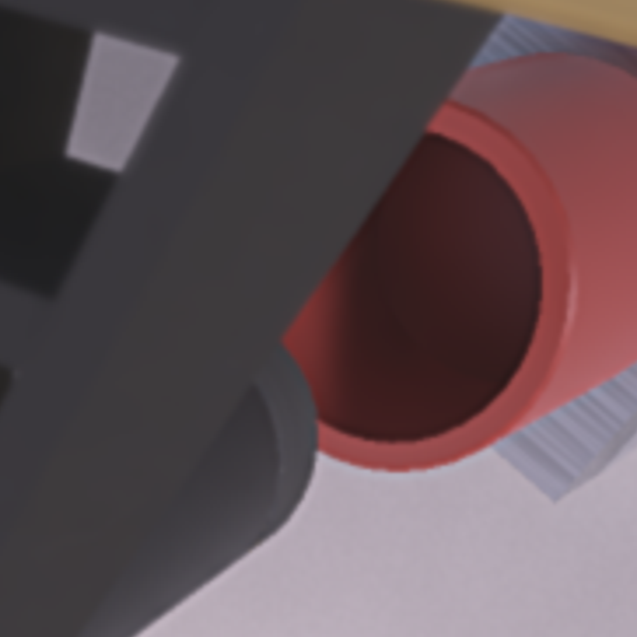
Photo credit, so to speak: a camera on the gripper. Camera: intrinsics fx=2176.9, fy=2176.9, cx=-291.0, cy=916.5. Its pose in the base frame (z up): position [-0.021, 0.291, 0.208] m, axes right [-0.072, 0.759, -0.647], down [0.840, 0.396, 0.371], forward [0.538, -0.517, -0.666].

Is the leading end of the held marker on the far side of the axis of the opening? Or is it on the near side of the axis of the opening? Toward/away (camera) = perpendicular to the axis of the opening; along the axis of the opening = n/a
Far side
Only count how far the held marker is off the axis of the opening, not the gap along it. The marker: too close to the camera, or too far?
Too far
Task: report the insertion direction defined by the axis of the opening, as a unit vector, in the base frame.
[0.00, 0.00, -1.00]
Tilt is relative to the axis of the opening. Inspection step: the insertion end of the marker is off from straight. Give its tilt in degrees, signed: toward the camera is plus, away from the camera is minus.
-7°
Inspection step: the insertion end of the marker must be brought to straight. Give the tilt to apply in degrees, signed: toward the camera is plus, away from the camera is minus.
7°
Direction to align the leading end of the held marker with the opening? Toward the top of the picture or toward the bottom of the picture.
Up
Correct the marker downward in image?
No
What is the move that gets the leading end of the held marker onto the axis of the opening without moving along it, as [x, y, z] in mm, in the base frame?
[-5.3, 0.4, 0.0]
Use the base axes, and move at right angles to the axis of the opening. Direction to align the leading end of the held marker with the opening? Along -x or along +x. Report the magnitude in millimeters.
-x, 5 mm
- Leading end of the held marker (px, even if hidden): (196, 431)
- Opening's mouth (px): (389, 289)
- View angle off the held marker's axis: 25°
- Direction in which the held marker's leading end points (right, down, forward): [0.54, -0.39, 0.75]
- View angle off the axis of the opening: 26°
